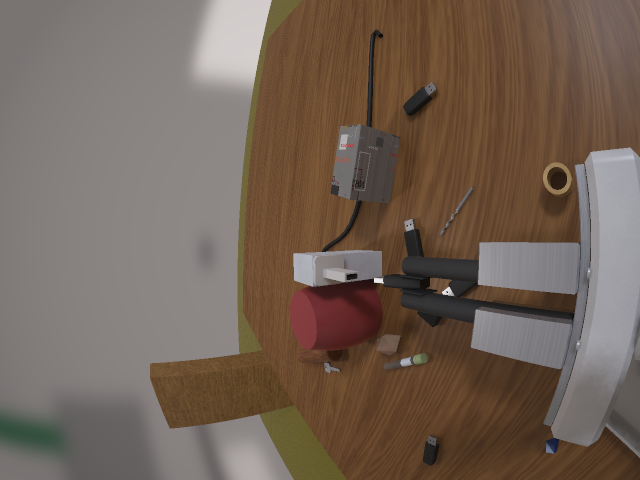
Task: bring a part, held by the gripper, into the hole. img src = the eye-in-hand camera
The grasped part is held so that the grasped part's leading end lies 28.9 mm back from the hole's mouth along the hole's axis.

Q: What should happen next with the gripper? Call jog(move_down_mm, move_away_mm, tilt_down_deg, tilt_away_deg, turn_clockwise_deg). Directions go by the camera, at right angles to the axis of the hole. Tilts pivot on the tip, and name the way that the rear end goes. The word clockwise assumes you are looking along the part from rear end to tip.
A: jog(1.9, -6.4, 4, -4, -1)

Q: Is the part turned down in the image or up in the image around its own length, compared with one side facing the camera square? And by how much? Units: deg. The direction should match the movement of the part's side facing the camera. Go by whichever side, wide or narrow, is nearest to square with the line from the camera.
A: down, 9 degrees

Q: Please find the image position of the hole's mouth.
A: (351, 276)

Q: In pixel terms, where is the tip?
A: (378, 279)

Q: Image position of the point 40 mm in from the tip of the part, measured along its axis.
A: (417, 282)

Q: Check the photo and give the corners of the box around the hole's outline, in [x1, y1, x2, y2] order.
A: [346, 273, 357, 280]

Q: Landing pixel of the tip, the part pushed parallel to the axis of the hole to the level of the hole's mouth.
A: (357, 275)

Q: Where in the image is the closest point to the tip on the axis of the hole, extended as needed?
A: (372, 280)

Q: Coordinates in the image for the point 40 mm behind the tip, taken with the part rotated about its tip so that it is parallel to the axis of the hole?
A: (414, 285)
